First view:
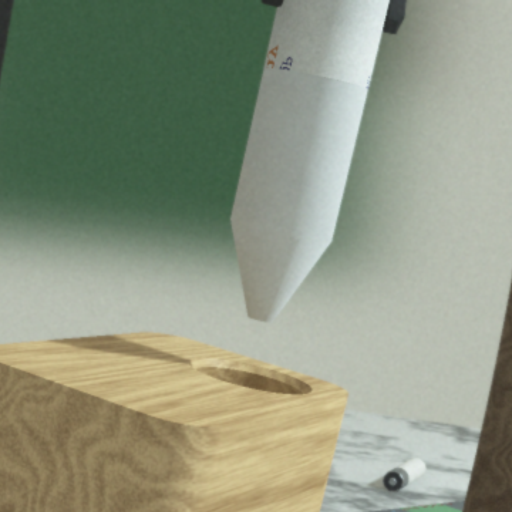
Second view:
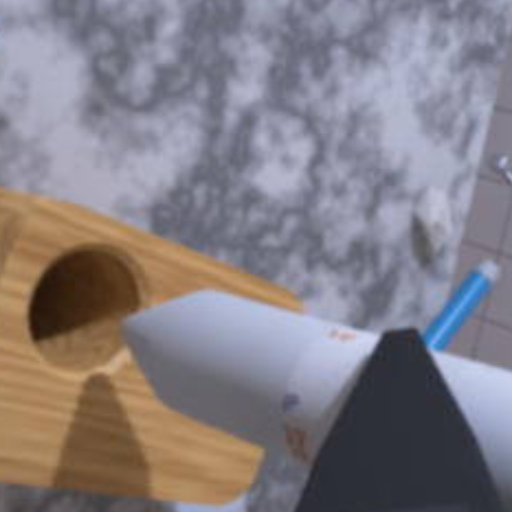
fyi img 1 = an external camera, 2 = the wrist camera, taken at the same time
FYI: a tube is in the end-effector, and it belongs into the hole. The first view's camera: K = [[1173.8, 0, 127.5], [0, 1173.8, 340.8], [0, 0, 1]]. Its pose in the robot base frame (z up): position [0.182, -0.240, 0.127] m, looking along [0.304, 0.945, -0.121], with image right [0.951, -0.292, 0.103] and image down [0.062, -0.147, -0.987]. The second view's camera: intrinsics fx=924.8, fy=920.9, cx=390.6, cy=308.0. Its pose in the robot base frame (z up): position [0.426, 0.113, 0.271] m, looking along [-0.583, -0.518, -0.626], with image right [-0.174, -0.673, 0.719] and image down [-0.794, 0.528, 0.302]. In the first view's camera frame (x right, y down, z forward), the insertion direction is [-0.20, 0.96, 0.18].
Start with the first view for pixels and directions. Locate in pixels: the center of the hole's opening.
(250, 375)
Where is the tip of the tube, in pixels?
(260, 319)
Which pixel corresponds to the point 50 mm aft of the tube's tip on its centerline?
(303, 132)
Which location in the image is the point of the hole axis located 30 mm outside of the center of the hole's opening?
(275, 267)
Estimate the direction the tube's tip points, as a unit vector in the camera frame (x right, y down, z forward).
[-0.20, 0.96, 0.18]
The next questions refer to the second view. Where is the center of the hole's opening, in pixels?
(91, 312)
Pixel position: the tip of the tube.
(133, 329)
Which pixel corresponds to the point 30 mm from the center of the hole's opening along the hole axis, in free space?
(168, 339)
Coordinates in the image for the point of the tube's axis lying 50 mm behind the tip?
(284, 381)
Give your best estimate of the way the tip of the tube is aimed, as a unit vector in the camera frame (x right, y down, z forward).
[-0.76, -0.19, 0.62]
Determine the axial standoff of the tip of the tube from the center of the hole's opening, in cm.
1.6 cm
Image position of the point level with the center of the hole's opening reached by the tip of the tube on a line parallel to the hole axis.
(94, 315)
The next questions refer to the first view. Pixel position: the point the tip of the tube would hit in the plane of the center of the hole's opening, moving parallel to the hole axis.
(247, 375)
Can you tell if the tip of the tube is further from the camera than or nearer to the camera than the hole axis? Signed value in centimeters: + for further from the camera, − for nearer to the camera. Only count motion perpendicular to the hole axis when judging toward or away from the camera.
-0.1
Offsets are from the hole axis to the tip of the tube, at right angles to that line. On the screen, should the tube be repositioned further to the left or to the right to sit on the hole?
It should be repositioned further to the right.
